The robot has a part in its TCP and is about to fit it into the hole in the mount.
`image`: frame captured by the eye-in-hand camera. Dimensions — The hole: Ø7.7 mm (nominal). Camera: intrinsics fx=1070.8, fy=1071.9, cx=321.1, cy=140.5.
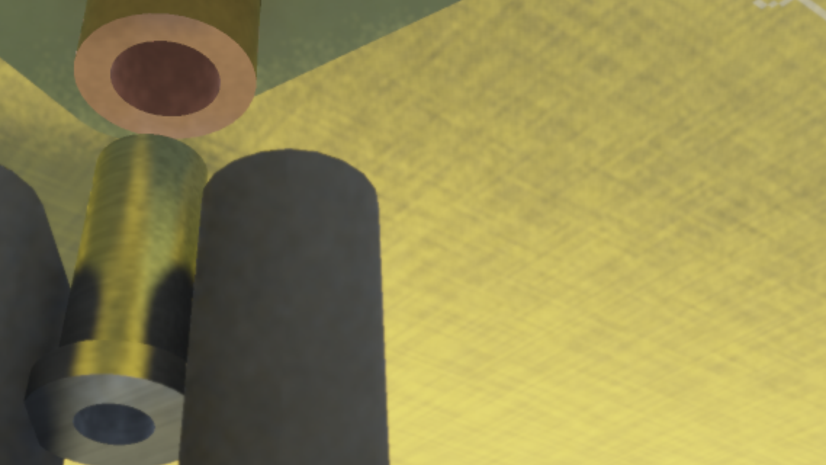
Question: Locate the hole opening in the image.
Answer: [165, 80]

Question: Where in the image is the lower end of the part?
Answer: [152, 173]

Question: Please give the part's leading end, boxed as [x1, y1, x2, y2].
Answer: [96, 133, 208, 209]

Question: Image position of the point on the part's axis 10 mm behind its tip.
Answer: [133, 300]

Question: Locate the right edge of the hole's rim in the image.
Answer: [220, 87]

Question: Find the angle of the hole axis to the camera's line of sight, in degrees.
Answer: 47

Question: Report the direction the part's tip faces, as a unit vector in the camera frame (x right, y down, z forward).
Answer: [0.00, -0.71, 0.70]

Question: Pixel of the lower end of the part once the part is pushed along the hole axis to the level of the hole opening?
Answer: [165, 73]

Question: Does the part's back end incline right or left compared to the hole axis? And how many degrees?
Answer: 1 deg left

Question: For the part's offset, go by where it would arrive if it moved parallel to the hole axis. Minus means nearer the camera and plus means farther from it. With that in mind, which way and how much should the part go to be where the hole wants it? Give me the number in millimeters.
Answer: +0.6 mm

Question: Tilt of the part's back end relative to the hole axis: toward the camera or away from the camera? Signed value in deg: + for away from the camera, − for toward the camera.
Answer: -4
